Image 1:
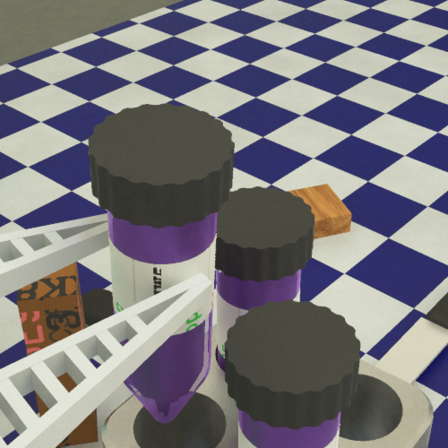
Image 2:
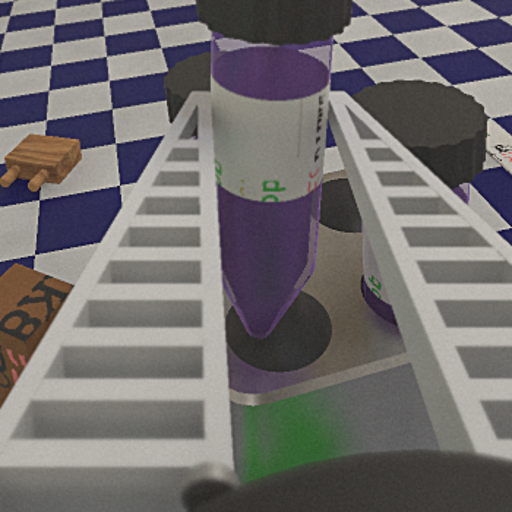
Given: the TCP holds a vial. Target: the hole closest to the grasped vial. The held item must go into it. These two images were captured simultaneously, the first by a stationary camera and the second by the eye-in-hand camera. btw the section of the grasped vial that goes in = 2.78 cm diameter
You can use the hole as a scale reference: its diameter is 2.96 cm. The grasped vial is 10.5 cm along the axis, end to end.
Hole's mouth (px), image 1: (179, 424)
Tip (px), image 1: (164, 414)
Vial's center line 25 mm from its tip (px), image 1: (164, 362)
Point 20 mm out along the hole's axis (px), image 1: (177, 380)
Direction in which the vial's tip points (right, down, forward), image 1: [-0.07, 0.77, 0.64]
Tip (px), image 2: (258, 328)
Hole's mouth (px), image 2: (277, 325)
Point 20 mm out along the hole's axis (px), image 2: (273, 267)
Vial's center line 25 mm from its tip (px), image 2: (261, 254)
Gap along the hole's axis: 0.18 cm
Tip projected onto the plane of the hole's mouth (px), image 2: (259, 333)
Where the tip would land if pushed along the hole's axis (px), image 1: (165, 418)

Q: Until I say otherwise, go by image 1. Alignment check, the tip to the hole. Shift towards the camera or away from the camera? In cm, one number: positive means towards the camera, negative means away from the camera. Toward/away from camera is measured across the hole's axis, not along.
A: 0.34

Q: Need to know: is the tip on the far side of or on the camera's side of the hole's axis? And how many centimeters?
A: 0.34 cm to the far side

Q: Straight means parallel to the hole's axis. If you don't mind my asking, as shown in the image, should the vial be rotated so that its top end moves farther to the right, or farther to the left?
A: Its top end should move 2.4° farther to the left.

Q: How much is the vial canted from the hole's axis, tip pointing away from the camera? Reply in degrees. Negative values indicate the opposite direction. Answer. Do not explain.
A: 5.4

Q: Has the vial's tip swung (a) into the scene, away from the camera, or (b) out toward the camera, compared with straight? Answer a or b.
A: a

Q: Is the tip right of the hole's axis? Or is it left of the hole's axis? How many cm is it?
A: 0.45 cm left

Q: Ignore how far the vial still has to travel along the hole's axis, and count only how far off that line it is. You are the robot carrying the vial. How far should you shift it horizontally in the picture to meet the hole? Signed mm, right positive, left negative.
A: +4.5 mm
